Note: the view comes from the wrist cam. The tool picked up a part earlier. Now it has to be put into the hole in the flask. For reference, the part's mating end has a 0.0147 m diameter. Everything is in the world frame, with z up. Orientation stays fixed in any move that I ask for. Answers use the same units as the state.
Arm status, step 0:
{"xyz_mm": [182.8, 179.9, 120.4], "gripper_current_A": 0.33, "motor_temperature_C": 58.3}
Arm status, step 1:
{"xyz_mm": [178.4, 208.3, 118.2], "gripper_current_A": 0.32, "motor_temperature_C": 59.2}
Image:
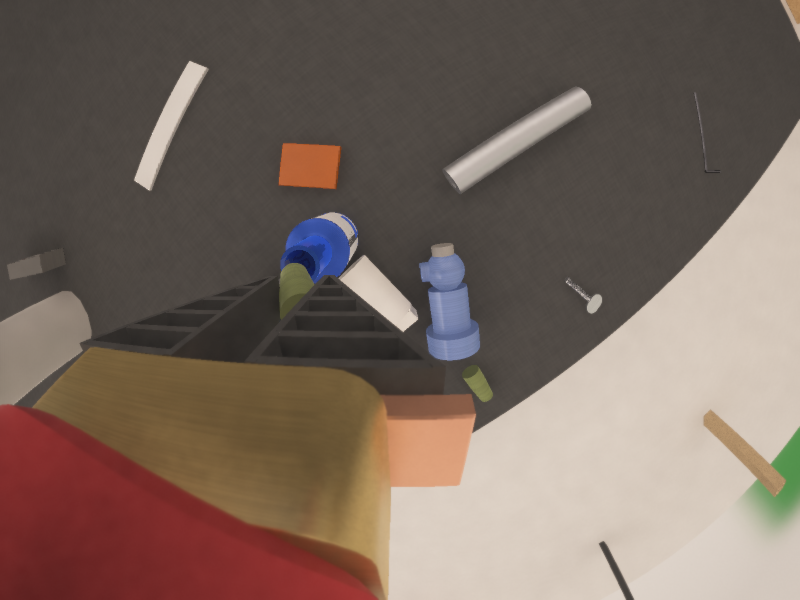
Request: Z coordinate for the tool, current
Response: 118.2
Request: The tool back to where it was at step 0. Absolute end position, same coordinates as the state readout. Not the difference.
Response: [182.8, 179.9, 120.4]
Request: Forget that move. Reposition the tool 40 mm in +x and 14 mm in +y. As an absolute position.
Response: [218.4, 222.3, 118.2]
